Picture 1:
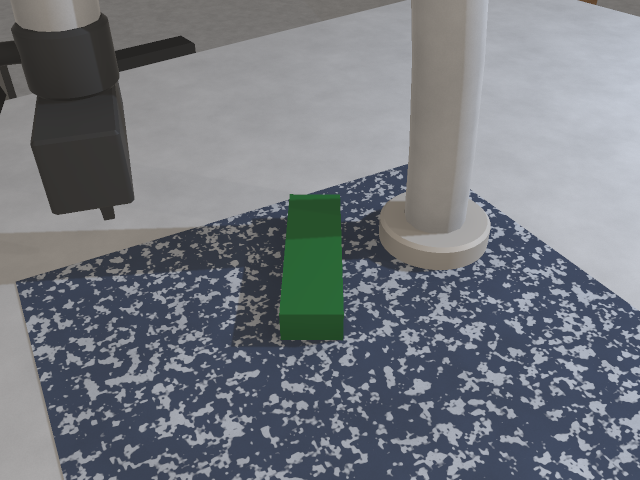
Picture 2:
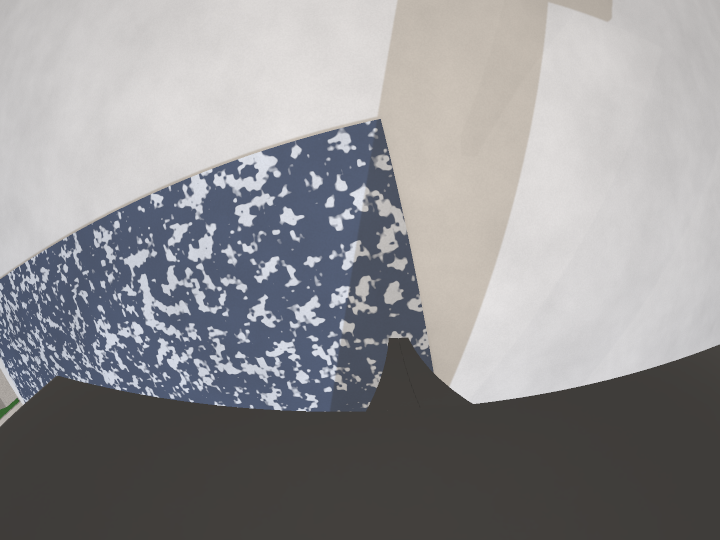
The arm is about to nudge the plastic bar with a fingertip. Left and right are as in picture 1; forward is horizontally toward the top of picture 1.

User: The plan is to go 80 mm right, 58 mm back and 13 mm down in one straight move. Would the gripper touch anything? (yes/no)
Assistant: no
